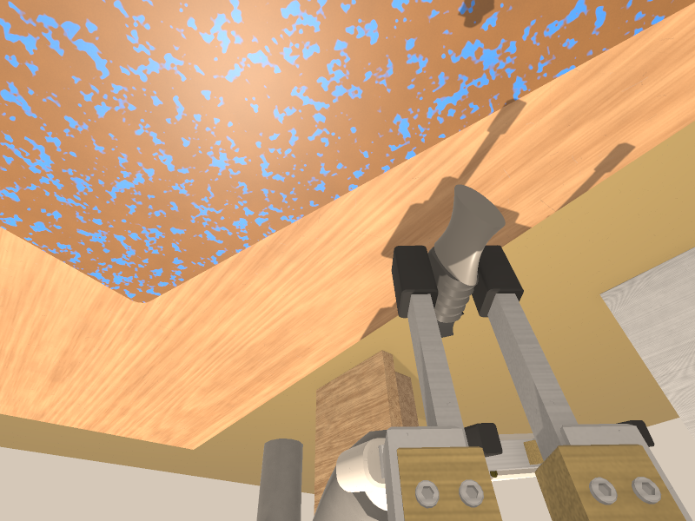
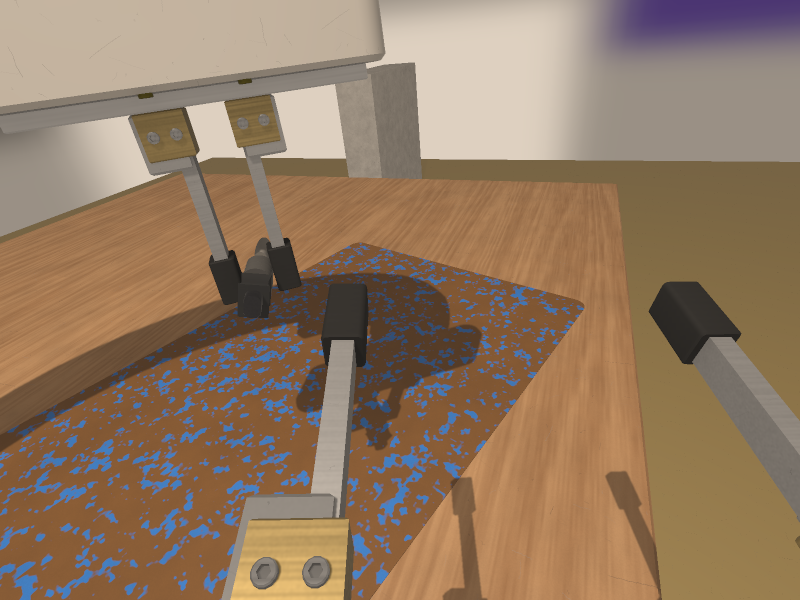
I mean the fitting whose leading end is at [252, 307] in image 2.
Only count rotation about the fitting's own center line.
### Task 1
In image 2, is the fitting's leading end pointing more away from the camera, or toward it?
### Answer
toward

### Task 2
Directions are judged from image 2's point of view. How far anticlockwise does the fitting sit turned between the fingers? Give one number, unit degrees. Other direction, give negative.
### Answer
-17
